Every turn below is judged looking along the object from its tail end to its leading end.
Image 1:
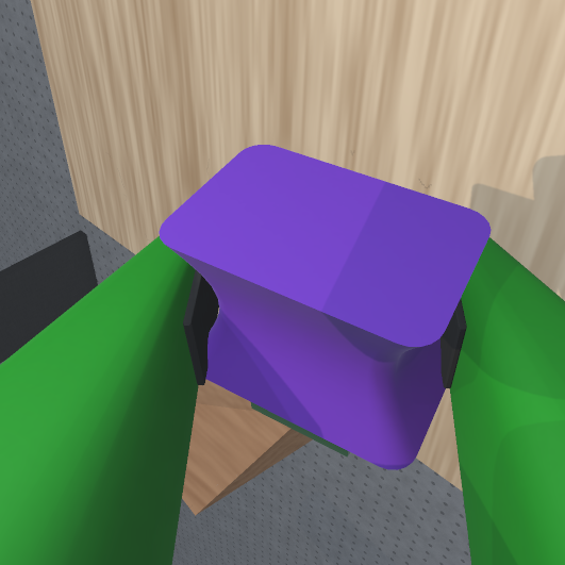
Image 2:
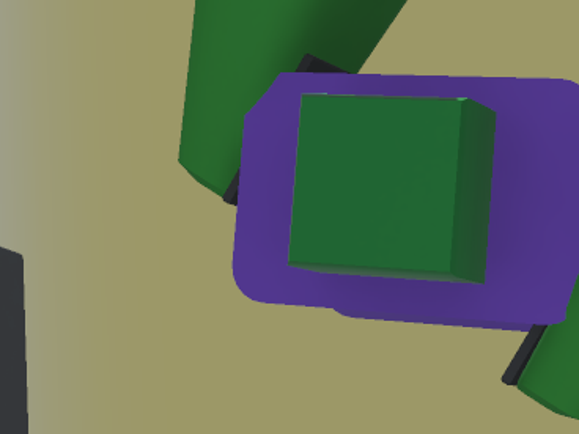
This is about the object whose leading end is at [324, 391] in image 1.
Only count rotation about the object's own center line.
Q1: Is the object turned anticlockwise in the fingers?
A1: No
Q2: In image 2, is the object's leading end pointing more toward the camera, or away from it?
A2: Toward
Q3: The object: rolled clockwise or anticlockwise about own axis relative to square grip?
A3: Clockwise
